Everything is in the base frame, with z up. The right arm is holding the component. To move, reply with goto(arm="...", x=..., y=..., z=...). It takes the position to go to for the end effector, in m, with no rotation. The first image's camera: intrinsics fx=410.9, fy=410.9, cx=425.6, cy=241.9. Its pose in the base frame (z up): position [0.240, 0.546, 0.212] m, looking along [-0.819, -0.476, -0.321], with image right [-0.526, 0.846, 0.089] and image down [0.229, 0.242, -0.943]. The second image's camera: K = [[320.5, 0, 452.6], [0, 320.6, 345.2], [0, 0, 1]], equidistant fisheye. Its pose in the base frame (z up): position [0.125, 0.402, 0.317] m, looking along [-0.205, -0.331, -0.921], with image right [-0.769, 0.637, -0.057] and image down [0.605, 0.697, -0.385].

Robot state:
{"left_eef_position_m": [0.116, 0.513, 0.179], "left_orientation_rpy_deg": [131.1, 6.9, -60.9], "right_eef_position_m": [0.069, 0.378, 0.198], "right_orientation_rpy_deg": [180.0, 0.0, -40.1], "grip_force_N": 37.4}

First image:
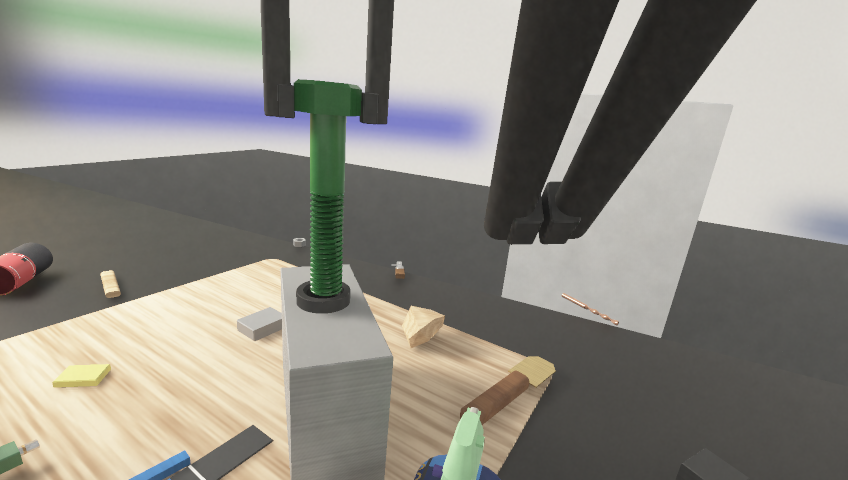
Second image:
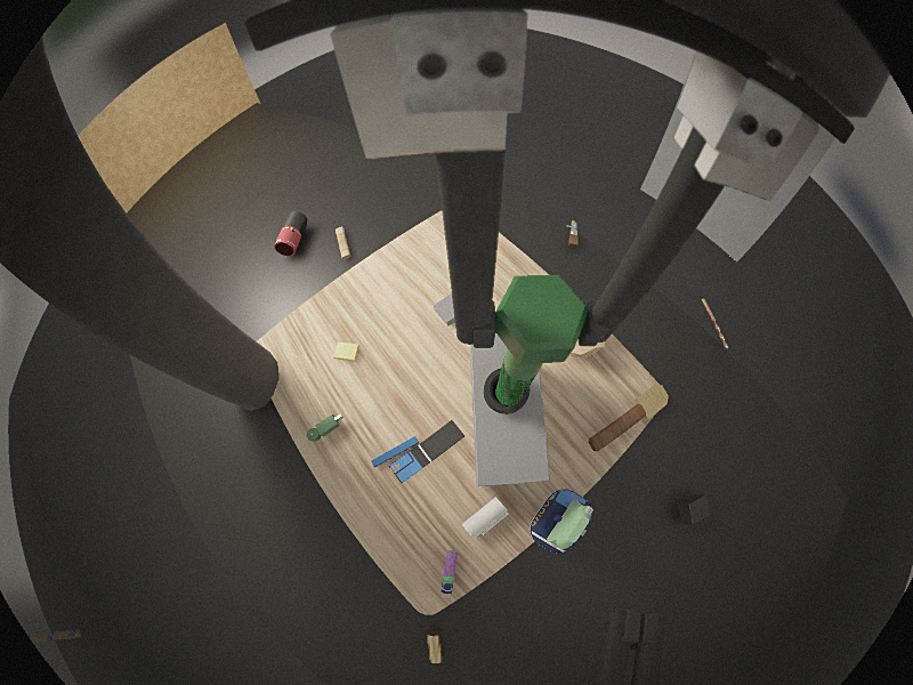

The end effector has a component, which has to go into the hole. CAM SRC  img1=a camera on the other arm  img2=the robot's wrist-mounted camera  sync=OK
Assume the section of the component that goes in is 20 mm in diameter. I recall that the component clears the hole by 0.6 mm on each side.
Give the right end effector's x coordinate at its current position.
0.069
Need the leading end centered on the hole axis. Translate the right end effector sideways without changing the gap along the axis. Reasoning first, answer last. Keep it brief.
Now at [0.069, 0.378, 0.198]
Move by [-0.001, -0.003, 0.000]
x: 0.069 - 0.001 = 0.068
y: 0.378 - 0.003 = 0.375
z: 0.198 + 0.000 = 0.198
=> goto(arm="right", x=0.068, y=0.375, z=0.198)
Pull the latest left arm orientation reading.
[131.1, 6.9, -60.9]
